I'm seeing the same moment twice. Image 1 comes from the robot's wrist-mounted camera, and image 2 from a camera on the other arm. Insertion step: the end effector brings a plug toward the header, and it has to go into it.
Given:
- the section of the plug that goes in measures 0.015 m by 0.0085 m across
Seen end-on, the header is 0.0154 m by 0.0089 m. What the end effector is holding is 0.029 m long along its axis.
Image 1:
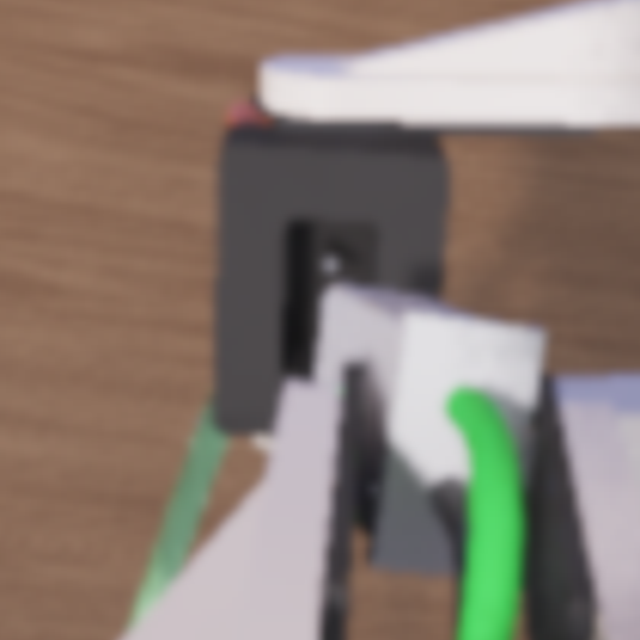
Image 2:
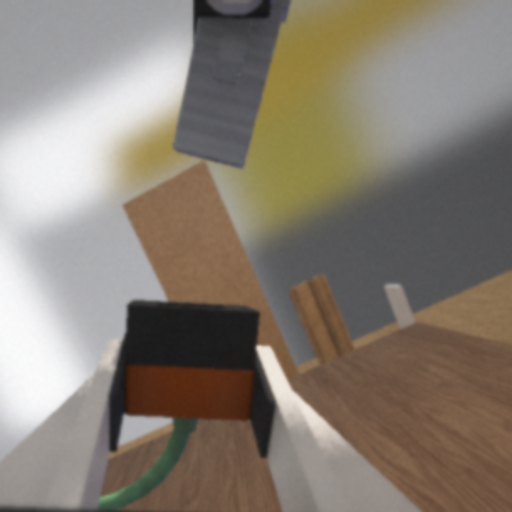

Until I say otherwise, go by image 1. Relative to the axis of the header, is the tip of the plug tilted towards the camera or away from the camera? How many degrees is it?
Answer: away, 9 deg

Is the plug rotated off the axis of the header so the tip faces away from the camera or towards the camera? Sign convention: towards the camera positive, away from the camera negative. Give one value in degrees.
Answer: -9

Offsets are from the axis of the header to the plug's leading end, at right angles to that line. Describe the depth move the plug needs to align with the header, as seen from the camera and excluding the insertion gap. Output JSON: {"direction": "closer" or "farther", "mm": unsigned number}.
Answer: {"direction": "farther", "mm": 1.3}

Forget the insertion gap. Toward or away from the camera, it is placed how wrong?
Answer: Too much toward the camera

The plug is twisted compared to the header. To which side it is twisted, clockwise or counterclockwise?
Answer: Clockwise

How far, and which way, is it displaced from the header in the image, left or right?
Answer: 2.8 mm right

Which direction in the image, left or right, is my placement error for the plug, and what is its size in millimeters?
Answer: Right, 2.8 mm

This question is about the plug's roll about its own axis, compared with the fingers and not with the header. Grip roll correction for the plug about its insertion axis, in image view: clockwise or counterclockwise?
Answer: counterclockwise

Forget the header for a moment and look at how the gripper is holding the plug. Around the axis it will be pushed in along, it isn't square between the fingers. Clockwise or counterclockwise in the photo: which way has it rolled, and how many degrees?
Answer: clockwise, 5 degrees

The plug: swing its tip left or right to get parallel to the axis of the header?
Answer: right

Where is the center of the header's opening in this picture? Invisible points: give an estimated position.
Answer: x=328, y=300

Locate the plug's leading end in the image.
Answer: x=367, y=385

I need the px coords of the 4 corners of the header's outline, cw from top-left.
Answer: x=285, y=217, x=380, y=223, x=370, y=380, x=278, y=375

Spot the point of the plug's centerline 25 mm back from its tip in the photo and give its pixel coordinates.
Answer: x=443, y=441

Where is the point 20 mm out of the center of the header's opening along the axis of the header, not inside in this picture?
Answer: x=331, y=364

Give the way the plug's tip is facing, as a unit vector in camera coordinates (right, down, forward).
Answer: [-0.23, -0.24, 0.94]

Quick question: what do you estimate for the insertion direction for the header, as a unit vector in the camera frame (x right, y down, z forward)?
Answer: [-0.06, -0.40, 0.91]

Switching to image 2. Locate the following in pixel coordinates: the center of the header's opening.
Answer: x=191, y=305

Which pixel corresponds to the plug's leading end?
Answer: x=208, y=159

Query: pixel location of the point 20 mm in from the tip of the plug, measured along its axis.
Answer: x=234, y=47

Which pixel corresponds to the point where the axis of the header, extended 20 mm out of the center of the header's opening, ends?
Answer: x=197, y=212

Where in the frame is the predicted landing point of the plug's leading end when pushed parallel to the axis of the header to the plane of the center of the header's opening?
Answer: x=199, y=306

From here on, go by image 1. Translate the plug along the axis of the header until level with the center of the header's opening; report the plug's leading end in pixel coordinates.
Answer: x=357, y=285

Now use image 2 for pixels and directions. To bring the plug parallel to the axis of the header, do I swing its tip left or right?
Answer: right

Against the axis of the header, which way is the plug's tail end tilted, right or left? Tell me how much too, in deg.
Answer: right, 11 deg
